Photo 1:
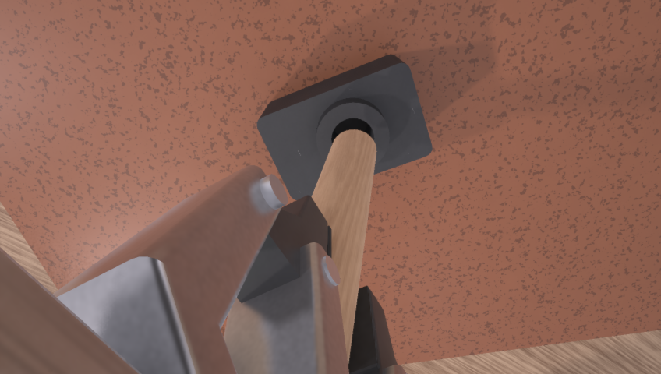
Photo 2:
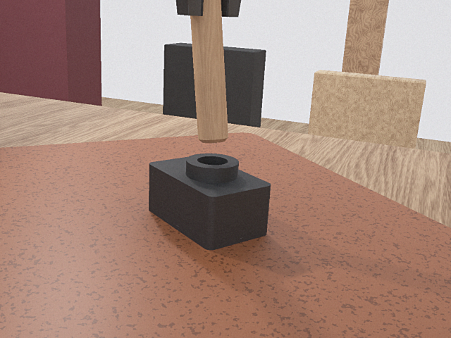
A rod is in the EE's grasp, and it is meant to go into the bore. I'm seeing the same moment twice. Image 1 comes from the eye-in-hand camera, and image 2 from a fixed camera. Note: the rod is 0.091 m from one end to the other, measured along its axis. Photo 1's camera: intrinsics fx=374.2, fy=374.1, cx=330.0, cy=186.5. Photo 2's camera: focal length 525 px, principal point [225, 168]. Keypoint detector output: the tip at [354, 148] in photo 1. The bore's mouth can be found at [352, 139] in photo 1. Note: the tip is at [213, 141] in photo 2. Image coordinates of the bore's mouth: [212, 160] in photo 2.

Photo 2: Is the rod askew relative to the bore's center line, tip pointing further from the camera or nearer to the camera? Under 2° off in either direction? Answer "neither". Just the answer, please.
Nearer

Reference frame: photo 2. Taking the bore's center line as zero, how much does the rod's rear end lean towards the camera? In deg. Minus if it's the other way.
-8

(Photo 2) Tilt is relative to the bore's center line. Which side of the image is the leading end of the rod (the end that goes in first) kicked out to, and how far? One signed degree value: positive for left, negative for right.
-6°

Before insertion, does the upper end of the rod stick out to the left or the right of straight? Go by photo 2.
left
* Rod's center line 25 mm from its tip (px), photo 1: [346, 180]
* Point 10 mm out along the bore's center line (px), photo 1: [354, 147]
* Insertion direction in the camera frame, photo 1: [0.00, -0.43, 0.90]
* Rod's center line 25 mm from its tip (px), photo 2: [210, 96]
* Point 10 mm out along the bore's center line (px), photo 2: [213, 143]
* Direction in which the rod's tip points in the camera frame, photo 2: [0.06, 0.98, 0.17]
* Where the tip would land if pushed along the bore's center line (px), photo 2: [212, 160]
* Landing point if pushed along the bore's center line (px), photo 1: [353, 139]
